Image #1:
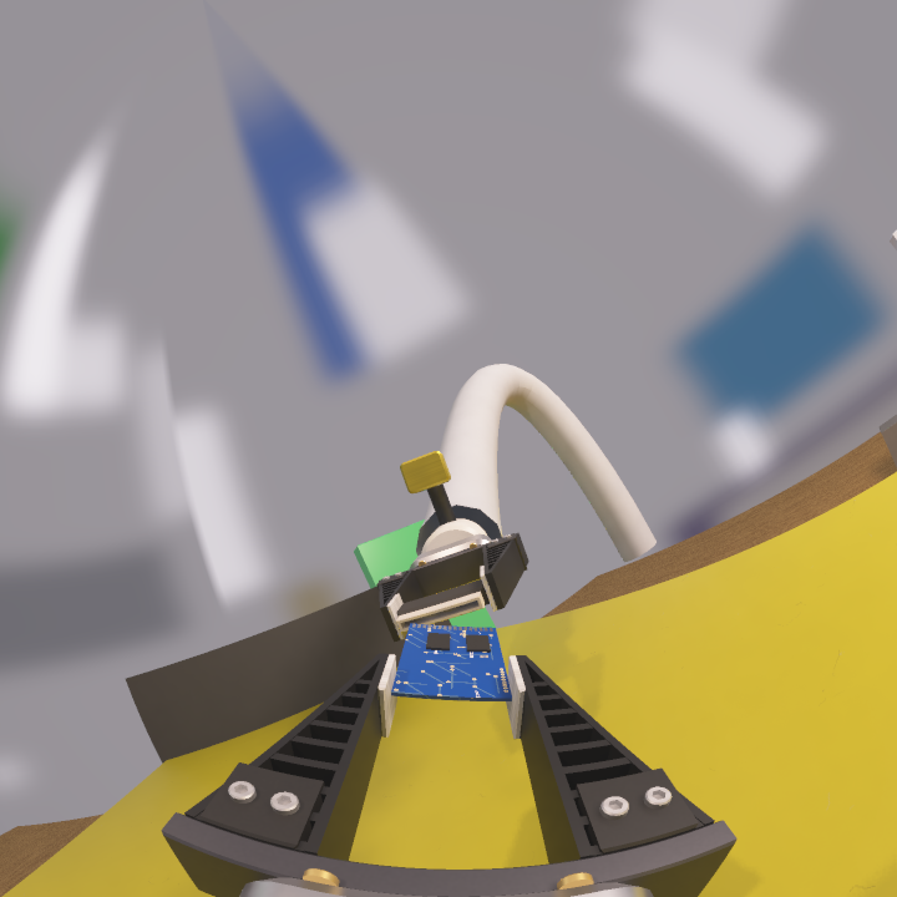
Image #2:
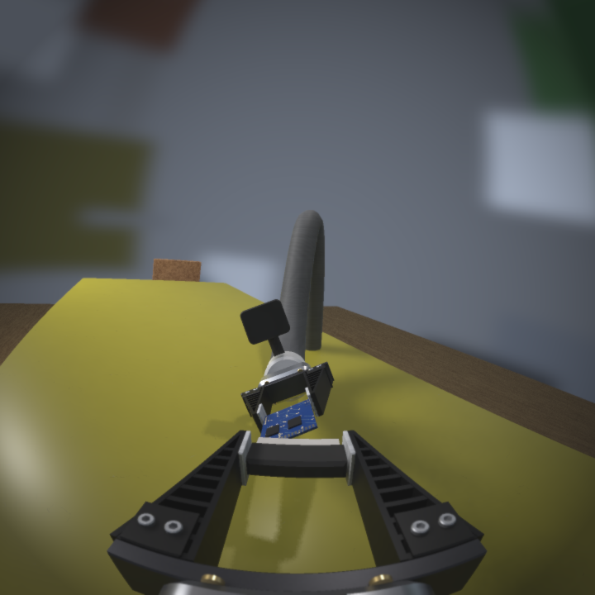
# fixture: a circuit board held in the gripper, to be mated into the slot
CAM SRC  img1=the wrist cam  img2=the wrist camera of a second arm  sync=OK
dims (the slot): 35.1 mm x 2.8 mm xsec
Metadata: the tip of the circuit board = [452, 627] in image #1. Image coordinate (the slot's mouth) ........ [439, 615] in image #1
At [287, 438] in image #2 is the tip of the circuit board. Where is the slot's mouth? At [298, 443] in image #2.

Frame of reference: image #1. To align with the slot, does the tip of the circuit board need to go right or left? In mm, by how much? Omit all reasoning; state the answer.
7.0 mm left
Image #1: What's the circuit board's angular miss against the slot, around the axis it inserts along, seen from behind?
23 degrees clockwise
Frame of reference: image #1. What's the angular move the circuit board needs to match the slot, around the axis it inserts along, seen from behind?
23 degrees counterclockwise
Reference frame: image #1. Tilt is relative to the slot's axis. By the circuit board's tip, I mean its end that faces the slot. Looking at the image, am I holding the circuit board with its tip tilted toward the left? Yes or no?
Yes
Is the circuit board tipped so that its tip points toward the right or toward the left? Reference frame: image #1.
Its tip points toward the left.
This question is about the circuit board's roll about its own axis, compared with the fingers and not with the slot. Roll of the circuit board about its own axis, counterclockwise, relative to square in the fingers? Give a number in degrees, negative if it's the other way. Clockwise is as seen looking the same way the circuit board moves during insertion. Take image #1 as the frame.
-3
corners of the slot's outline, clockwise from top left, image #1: [400, 623], [477, 600], [479, 606], [402, 628]
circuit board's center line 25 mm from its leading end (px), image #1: [452, 656]
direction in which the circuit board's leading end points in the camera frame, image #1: [0.02, 0.01, 1.00]
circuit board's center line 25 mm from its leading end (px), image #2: [287, 422]
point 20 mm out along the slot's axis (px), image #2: [300, 425]
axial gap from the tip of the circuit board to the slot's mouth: 10.8 mm
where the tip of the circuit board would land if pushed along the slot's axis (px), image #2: [285, 449]
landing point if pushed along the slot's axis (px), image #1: [455, 618]
